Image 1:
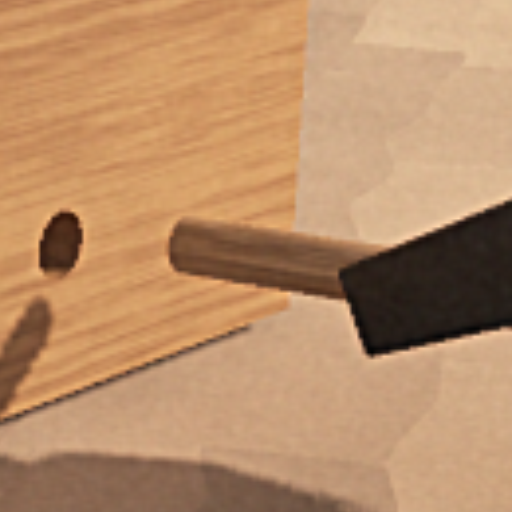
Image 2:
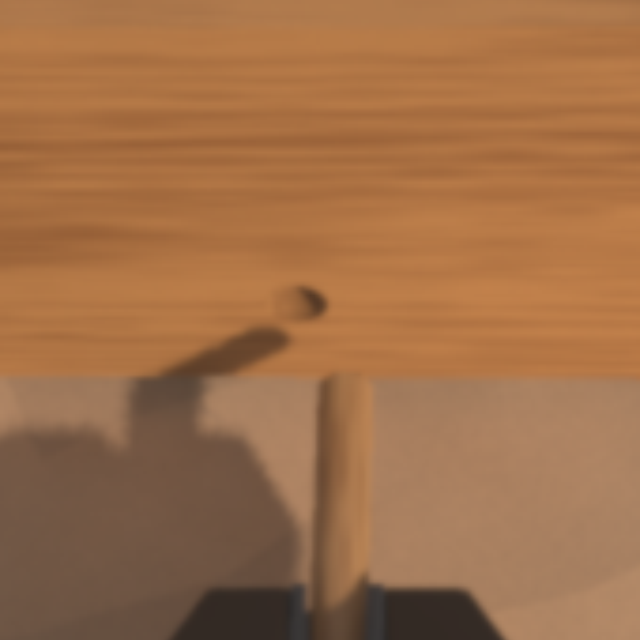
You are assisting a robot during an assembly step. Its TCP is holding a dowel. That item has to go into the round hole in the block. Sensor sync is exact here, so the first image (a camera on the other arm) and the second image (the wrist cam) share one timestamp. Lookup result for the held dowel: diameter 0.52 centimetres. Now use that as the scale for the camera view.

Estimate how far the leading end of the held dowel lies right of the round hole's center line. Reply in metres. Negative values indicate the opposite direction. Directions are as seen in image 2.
0.0050

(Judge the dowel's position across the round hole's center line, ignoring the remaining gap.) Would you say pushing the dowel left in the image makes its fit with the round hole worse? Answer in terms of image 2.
No

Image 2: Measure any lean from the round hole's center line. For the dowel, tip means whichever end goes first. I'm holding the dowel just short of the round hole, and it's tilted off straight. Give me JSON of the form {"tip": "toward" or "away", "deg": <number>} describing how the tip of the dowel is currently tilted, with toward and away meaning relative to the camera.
{"tip": "away", "deg": 3}

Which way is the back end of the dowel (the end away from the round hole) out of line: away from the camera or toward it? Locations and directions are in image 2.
Toward it

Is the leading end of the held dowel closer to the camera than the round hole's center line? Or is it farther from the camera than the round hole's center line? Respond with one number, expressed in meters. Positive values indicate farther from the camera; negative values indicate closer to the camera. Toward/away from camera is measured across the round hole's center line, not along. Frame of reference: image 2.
-0.0013

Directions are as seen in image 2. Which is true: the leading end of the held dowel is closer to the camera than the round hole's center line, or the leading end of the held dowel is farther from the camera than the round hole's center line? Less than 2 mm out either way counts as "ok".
ok

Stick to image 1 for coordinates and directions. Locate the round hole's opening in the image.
[60, 245]

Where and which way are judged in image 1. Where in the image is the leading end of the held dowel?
[183, 244]

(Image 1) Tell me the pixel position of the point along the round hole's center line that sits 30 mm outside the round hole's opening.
[349, 314]

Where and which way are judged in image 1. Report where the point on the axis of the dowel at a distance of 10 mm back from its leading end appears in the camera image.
[278, 259]

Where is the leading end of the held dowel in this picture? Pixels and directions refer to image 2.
[345, 385]

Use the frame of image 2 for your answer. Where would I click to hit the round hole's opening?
[295, 303]

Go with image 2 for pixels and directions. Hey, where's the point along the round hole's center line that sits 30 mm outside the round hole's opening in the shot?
[284, 588]

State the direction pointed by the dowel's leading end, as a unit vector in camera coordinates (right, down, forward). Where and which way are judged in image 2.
[0.03, -0.87, 0.49]

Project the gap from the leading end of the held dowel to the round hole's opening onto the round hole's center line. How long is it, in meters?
0.0096 m

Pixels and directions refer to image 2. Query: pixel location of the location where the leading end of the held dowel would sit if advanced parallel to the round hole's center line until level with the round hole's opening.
[347, 298]

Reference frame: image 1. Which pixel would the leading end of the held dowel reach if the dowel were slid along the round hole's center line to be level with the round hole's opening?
[95, 223]

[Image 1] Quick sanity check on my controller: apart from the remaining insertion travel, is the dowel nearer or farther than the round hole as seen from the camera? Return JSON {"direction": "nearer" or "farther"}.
{"direction": "farther"}
